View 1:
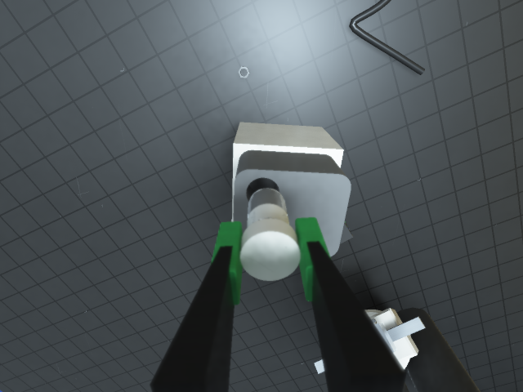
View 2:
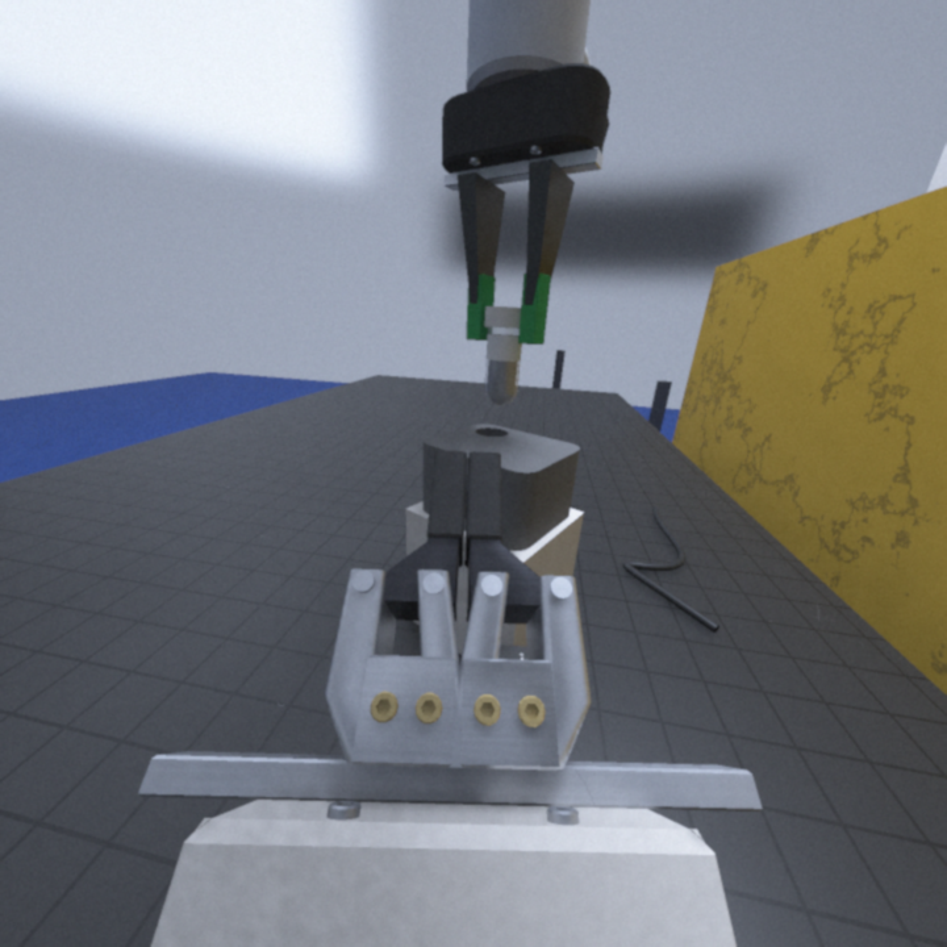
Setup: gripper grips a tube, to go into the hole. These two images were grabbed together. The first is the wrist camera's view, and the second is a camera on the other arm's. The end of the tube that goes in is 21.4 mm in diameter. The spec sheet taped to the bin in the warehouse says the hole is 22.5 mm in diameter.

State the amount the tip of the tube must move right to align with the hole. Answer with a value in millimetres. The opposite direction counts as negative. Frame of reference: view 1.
-2
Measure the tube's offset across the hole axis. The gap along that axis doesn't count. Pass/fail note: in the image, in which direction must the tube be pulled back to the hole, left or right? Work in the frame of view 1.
Left
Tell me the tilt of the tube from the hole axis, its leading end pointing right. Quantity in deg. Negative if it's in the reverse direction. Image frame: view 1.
0
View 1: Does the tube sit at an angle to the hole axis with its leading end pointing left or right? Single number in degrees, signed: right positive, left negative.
0
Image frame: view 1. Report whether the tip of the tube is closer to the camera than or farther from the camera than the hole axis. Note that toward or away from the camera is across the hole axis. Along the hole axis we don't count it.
closer
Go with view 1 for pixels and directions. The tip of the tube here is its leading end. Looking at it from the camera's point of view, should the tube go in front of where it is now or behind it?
behind
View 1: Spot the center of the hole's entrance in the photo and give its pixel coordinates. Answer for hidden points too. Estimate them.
(262, 193)
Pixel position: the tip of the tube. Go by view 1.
(266, 198)
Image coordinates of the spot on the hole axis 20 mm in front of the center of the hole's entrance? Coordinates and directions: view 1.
(263, 206)
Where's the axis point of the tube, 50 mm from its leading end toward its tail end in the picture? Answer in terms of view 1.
(269, 245)
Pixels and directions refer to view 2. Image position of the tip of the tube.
(499, 405)
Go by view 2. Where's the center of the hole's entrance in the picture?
(491, 432)
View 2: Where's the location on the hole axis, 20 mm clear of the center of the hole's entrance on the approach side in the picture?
(493, 402)
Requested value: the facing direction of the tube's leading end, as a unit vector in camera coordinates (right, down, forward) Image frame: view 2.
[-0.05, 0.93, 0.37]
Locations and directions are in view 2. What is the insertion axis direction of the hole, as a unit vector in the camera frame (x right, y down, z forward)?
[-0.05, 0.93, 0.37]
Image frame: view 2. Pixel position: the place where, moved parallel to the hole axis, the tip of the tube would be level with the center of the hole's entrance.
(497, 431)
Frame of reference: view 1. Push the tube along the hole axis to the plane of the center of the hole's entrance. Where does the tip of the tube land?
(265, 187)
